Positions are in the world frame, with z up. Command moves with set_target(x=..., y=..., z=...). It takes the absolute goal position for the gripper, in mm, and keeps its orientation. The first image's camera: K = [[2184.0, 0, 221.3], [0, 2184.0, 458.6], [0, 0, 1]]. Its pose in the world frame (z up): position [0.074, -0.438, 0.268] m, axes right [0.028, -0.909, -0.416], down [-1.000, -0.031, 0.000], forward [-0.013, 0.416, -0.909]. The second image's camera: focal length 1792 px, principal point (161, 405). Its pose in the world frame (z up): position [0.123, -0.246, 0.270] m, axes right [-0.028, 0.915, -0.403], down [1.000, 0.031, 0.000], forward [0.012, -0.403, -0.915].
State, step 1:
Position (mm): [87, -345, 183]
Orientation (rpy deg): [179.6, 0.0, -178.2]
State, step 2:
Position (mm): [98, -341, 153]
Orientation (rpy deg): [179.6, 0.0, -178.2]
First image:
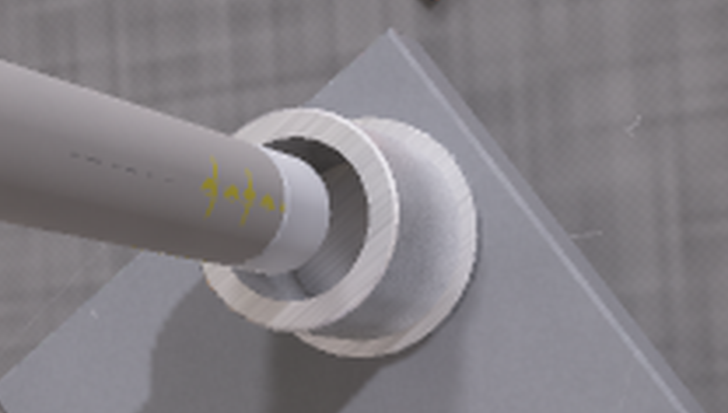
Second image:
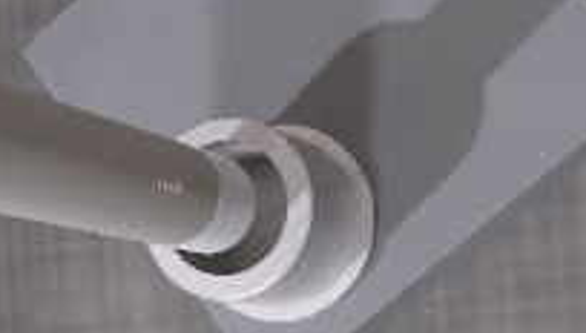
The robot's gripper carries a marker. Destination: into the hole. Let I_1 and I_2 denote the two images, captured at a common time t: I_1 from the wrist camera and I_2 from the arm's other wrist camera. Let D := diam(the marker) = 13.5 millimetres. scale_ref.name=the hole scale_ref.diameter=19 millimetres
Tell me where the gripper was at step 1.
[87, -345, 183]
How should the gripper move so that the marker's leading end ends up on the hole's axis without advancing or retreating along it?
set_target(x=98, y=-341, z=153)
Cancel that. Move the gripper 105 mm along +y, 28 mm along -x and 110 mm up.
set_target(x=70, y=-236, z=263)
